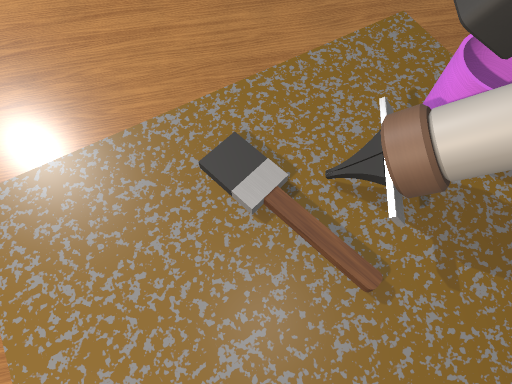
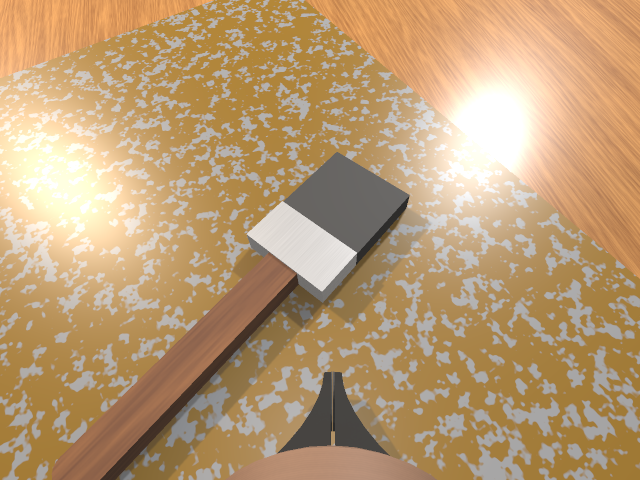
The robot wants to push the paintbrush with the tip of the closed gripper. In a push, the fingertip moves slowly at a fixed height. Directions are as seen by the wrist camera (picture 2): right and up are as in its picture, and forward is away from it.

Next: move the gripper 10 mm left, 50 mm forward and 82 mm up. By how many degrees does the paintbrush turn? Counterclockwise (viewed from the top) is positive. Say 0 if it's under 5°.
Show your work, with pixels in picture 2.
The push goes from (332, 375) to (311, 191).
In picture 2, it goes mostly up.
The center of mass is at (279, 273).
The push's line passes right of the center of mass.
Pushing up, right of the center of mass, turns it counterclockwise.
Answer: 25

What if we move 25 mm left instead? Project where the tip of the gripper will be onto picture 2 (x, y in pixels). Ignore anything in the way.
(271, 375)

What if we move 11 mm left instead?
(305, 375)
